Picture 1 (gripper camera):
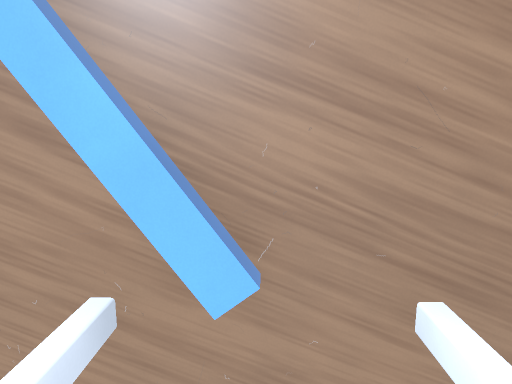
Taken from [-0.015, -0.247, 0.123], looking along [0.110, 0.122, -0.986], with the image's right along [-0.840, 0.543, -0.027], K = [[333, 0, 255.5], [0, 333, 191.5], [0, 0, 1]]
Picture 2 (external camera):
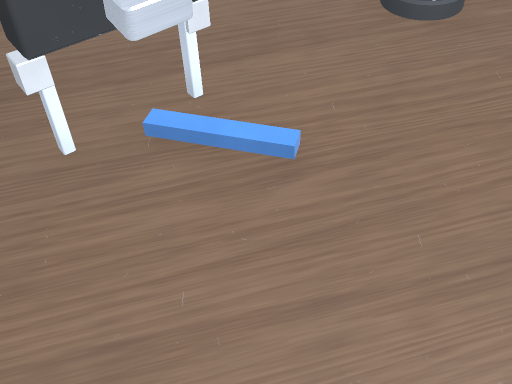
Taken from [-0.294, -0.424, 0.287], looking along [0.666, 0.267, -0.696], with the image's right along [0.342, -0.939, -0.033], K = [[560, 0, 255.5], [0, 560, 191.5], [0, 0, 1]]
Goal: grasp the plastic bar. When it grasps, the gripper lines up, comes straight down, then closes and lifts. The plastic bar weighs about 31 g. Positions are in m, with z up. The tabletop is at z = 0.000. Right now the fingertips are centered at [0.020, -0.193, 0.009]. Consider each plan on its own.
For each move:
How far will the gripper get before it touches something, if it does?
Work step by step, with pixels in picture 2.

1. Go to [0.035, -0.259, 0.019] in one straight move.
Path of the gripper's tip: [135, 121] to [214, 114]
Height above the table: 0.009 m to 0.019 m
Nothing is in the way.
Answer: All the way

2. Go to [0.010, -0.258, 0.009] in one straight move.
Path of the gripper's tip: [135, 121] to [201, 143]
Height above the table: 0.009 m to 0.009 m
Nothing is in the way.
Answer: All the way
